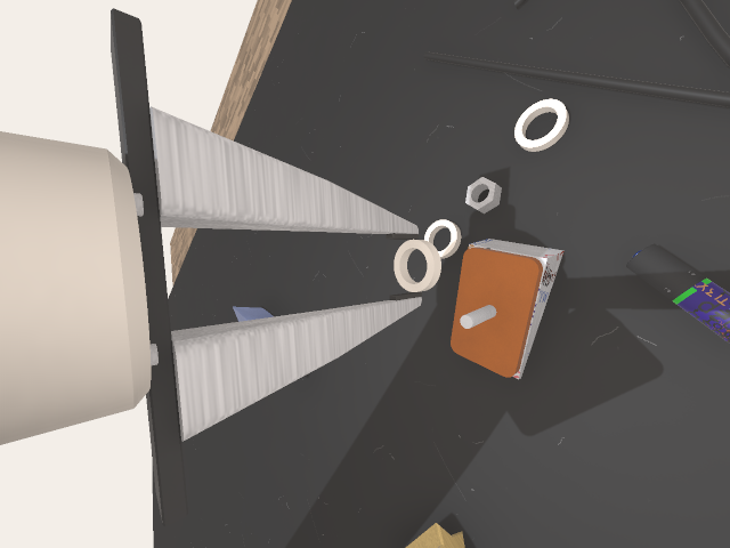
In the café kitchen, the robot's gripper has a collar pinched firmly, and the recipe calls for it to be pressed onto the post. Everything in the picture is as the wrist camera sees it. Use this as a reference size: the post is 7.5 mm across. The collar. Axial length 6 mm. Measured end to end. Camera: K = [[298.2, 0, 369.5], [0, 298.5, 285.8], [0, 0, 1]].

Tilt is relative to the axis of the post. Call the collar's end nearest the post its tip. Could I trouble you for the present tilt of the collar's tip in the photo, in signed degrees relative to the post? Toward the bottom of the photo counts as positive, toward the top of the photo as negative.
+5°
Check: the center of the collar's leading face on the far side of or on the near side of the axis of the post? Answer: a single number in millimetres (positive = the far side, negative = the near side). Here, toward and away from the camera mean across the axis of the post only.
9.2
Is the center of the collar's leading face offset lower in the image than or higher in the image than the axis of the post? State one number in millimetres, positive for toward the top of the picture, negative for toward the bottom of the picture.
36.4
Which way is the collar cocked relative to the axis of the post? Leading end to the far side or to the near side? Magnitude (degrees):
2° to the far side
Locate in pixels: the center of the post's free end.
(466,322)
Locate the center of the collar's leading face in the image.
(420,265)
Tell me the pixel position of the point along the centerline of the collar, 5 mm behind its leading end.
(414,266)
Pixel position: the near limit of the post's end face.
(472,320)
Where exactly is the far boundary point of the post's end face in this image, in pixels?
(460,323)
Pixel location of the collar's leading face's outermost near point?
(440,257)
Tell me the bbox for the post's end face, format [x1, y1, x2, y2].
[460, 315, 472, 328]
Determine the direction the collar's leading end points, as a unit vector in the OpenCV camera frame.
[0.75, -0.08, 0.65]
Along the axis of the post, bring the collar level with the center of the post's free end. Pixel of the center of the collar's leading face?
(431,263)
